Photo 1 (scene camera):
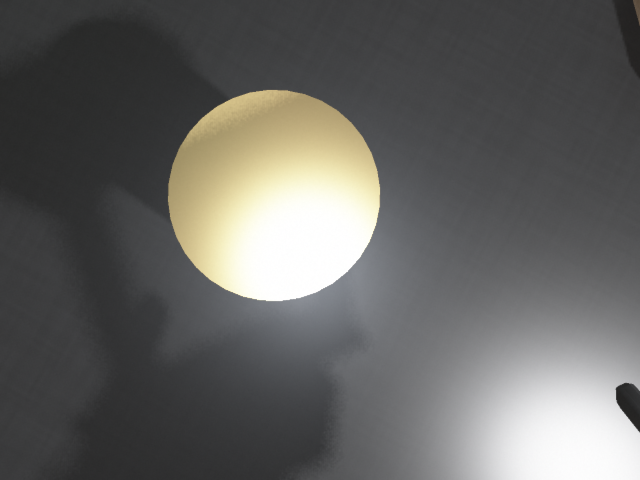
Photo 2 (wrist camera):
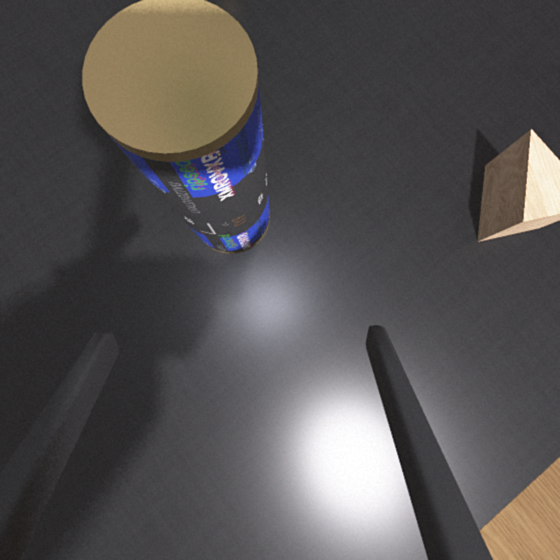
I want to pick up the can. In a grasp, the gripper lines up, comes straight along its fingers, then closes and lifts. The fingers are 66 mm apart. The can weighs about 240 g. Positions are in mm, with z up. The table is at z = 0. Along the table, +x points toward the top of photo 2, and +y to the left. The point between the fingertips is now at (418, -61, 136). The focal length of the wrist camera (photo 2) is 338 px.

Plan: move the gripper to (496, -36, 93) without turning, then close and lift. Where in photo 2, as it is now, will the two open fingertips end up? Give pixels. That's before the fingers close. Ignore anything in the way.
(119, 146) and (276, 143)

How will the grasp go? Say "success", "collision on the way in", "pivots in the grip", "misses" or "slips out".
success
